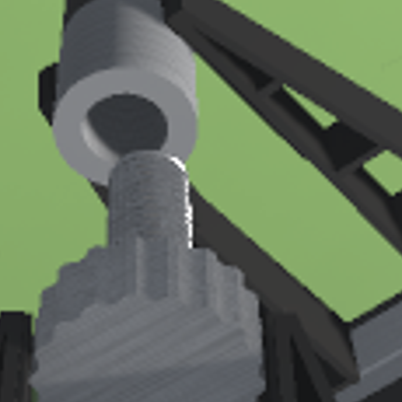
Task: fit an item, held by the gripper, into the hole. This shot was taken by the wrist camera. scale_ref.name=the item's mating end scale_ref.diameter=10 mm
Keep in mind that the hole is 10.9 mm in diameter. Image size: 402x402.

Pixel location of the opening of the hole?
(125, 129)

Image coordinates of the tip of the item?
(149, 180)

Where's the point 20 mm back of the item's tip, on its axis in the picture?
(148, 287)

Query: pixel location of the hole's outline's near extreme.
(125, 93)

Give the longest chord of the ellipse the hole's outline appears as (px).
86

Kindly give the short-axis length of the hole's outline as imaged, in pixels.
71

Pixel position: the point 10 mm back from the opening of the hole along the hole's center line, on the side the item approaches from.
(124, 175)

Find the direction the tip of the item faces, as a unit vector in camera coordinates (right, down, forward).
[0.04, -0.51, 0.86]

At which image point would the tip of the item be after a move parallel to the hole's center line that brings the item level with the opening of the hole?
(149, 129)

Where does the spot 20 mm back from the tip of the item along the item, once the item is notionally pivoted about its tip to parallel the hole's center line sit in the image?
(148, 287)
